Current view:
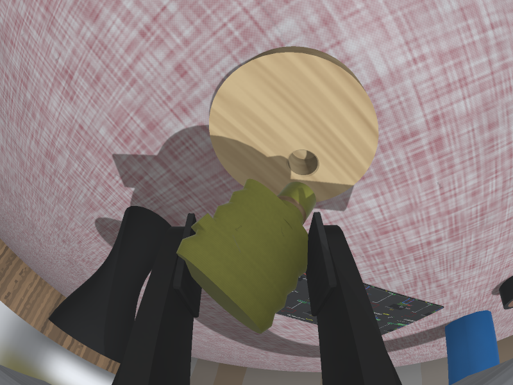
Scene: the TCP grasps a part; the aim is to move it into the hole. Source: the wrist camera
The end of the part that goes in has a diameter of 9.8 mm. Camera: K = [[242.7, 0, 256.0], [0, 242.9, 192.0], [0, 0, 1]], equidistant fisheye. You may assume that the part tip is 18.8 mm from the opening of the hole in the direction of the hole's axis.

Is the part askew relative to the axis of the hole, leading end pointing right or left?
right
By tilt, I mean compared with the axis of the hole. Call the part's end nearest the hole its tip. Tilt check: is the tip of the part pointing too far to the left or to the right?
right
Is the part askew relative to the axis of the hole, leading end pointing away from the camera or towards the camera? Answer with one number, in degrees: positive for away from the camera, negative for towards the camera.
1
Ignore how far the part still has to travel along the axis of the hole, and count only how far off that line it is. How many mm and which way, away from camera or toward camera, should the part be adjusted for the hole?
2.2 mm away from the camera.
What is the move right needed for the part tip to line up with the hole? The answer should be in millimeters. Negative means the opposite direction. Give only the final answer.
-0.5
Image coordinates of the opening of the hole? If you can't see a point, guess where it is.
(302, 163)
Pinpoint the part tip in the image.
(300, 196)
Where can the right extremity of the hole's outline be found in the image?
(317, 165)
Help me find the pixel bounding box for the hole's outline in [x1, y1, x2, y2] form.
[287, 150, 317, 176]
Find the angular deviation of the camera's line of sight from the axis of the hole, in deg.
34
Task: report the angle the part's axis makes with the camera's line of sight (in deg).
45
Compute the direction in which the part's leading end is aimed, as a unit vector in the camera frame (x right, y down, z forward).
[0.54, -0.55, 0.63]
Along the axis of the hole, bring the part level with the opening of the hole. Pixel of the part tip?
(304, 158)
